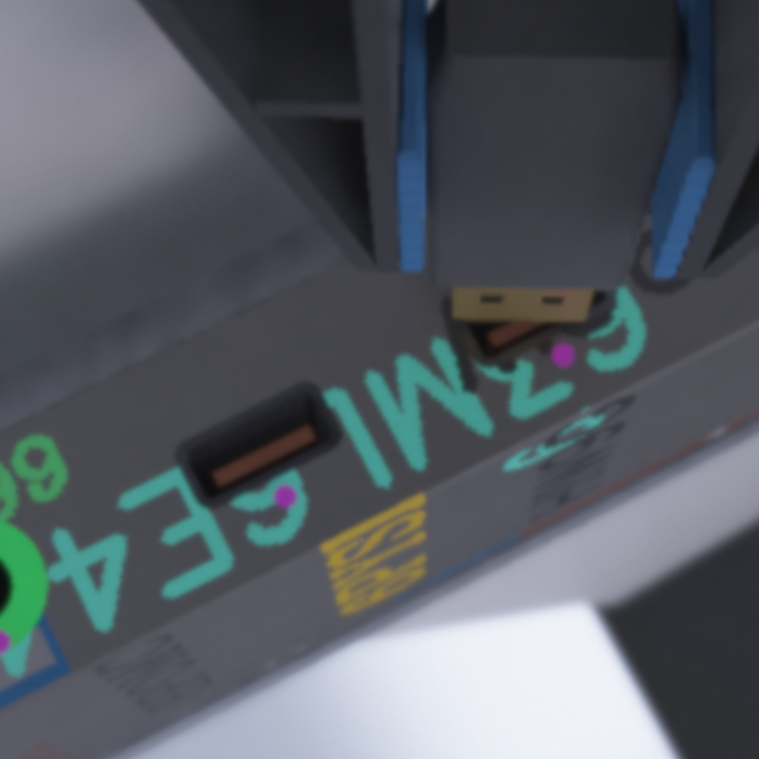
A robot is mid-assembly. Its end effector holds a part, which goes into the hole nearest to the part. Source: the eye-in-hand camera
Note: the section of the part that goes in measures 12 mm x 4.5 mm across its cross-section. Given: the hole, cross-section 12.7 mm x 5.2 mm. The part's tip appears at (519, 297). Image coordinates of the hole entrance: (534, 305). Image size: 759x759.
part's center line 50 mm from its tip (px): (558, 23)
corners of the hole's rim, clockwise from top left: (458, 312), (581, 251), (609, 298), (486, 361)
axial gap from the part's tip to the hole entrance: 1.2 mm
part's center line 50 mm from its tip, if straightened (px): (558, 23)
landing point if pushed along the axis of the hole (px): (518, 302)
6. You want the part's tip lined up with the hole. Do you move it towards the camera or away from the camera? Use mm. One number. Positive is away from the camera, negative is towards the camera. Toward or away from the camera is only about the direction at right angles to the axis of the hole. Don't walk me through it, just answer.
-0.1
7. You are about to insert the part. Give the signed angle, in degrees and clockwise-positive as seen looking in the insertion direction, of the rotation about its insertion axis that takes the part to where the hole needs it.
-29°
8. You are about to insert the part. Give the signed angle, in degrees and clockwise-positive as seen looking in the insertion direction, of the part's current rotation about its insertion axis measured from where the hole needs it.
+29°
